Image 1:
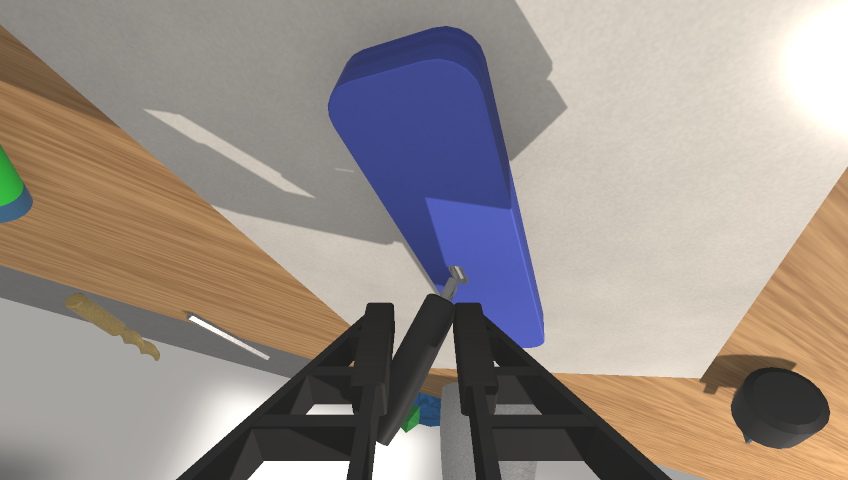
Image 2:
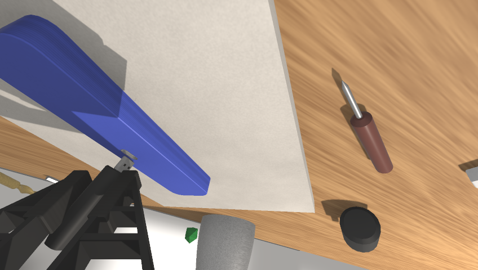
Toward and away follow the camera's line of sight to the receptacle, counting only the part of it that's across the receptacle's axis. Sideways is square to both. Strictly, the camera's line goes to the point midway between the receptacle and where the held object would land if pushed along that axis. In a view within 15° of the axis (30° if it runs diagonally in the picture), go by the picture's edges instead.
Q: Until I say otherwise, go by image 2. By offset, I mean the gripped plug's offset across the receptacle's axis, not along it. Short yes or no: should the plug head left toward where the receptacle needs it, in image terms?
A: Yes
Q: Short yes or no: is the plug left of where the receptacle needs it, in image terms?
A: No
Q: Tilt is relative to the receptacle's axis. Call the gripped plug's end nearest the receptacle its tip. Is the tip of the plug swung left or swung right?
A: It's swung right.
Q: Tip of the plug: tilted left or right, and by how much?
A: Right by 12°
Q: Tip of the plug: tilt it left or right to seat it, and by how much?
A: Left by 12°
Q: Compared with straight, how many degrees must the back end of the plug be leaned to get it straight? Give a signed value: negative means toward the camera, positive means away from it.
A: -16°
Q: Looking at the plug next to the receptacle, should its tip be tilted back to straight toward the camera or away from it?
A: Its tip should be tilted back away from the camera.
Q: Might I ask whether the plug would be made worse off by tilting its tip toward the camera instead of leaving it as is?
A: Yes
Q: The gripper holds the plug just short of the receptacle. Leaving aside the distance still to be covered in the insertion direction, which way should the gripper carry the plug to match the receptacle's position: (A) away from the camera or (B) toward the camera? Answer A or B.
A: B
